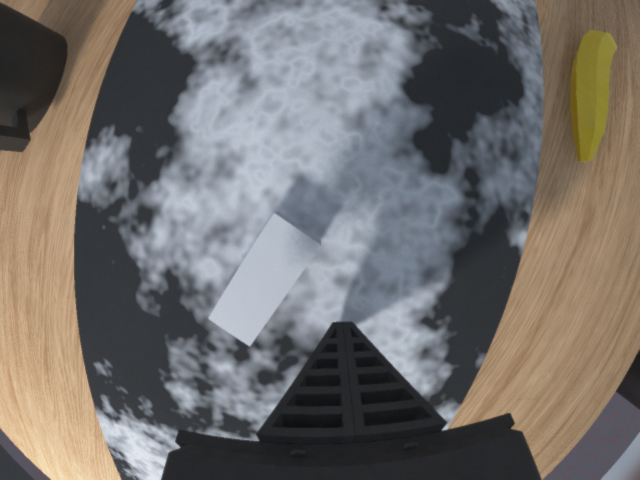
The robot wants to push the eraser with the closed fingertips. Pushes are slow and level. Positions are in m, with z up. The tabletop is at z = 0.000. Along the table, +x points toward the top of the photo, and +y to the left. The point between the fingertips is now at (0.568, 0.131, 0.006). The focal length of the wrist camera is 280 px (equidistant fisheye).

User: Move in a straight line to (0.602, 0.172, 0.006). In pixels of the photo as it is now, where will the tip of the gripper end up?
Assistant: (250, 261)

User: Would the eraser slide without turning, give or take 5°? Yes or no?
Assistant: No

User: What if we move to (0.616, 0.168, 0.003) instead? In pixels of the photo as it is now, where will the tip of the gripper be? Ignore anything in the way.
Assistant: (260, 229)
